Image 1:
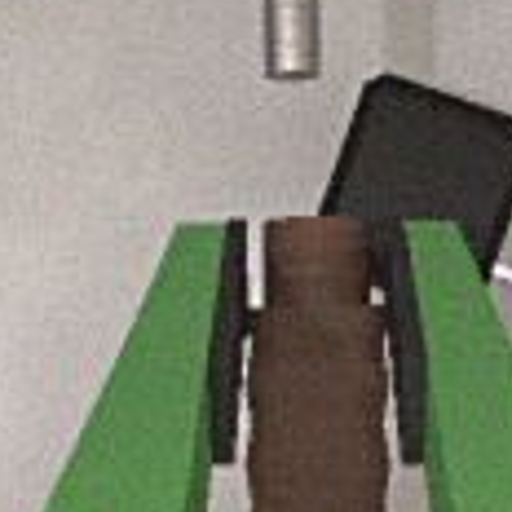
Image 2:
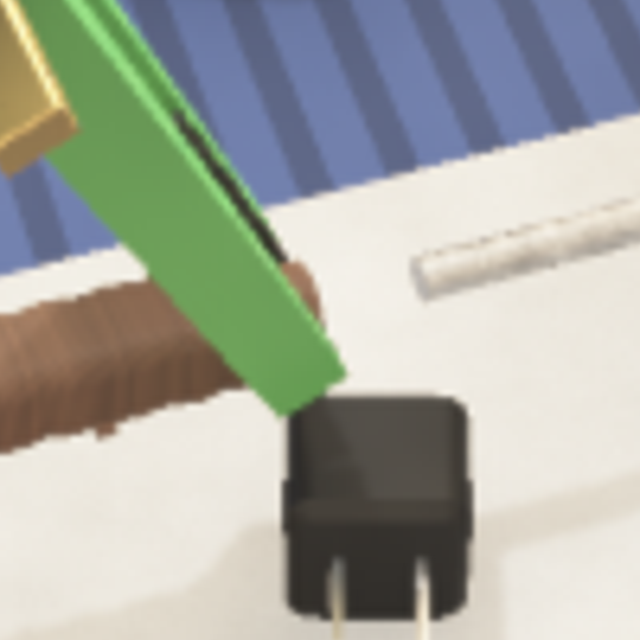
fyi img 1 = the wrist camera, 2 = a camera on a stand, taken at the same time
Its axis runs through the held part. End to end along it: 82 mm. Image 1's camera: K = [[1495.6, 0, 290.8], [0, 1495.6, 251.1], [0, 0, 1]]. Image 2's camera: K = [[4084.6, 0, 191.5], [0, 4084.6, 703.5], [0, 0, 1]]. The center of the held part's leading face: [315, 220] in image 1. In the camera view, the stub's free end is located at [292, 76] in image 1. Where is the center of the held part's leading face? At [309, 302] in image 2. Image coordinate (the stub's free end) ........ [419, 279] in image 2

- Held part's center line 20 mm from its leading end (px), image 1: [317, 383]
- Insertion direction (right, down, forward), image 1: [-0.02, -1.00, 0.07]
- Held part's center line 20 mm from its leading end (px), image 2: [182, 336]
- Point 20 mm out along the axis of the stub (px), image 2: [295, 313]
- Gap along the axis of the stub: 18.9 mm
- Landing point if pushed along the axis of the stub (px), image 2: [427, 270]
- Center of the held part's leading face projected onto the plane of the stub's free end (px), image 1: [312, 69]
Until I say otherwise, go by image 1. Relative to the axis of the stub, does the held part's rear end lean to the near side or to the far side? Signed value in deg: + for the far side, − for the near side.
0
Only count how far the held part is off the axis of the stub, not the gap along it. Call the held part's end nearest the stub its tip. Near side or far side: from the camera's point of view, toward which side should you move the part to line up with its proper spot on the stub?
Far side
